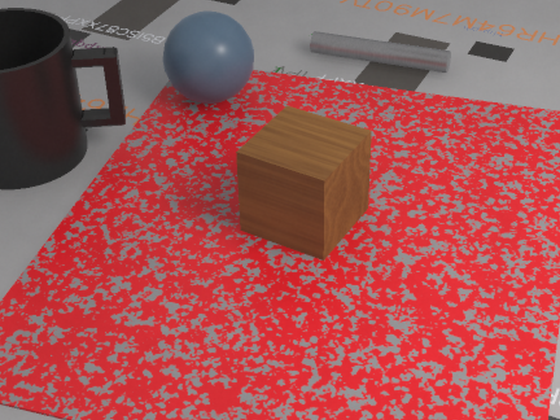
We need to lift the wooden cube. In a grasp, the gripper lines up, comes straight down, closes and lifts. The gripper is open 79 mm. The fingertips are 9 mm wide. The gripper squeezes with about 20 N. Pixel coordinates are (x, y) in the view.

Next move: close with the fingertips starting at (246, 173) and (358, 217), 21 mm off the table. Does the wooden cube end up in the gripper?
Yes
